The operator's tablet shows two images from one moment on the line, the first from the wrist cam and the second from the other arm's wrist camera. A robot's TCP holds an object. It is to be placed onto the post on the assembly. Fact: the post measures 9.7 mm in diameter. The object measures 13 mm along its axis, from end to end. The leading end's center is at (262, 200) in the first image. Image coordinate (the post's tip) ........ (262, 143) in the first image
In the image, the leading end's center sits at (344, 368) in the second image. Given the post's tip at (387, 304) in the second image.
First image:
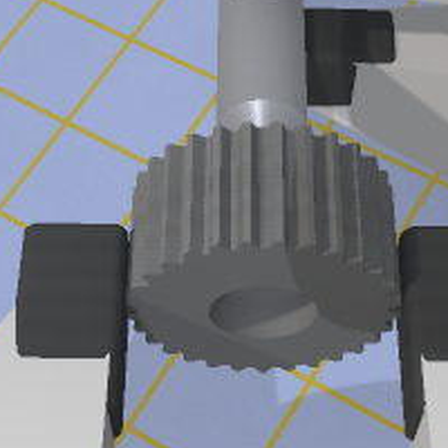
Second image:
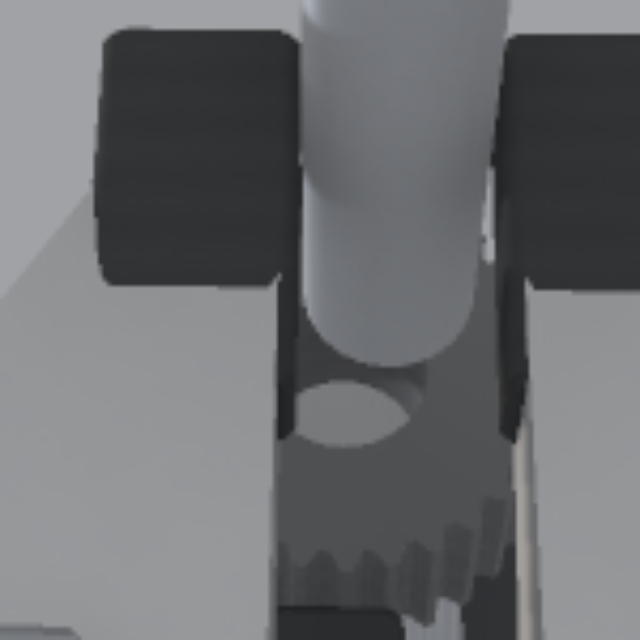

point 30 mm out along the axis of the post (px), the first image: (264, 409)
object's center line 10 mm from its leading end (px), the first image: (263, 288)
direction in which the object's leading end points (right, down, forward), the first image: [0.01, -0.85, 0.52]
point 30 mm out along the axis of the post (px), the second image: (376, 505)
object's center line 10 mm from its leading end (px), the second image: (342, 436)
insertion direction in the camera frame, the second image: [0.01, -0.56, -0.83]
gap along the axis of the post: 8.7 mm
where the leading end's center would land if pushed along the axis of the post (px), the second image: (345, 302)
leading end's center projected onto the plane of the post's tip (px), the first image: (261, 129)
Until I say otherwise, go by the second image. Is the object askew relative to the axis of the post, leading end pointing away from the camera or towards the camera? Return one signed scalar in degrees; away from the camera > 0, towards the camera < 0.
0
